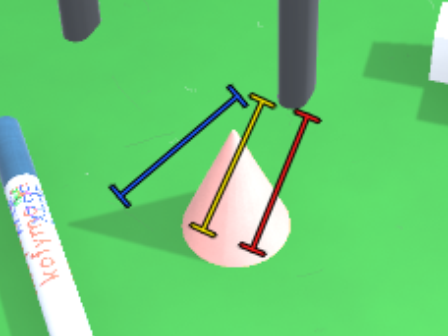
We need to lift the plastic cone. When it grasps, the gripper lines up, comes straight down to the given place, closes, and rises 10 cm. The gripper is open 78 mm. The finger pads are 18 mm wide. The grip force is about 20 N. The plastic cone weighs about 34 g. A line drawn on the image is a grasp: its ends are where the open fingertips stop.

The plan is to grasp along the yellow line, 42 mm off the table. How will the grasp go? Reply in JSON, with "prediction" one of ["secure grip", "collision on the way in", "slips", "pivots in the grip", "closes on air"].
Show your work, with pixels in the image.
Open fingertips: (202, 230) and (262, 100)
Way in: clear.
The fingers overlap it by 17 mm from their tips.
Width at the pads: 13 mm
Once gripped, the pads press on it about 20° from head-on.
Weight: about 34 g
Center of mass: (235, 200), 0 mm horizontally from the middle of where it's gripped
The pads can hold that.
Answer: {"prediction": "secure grip"}
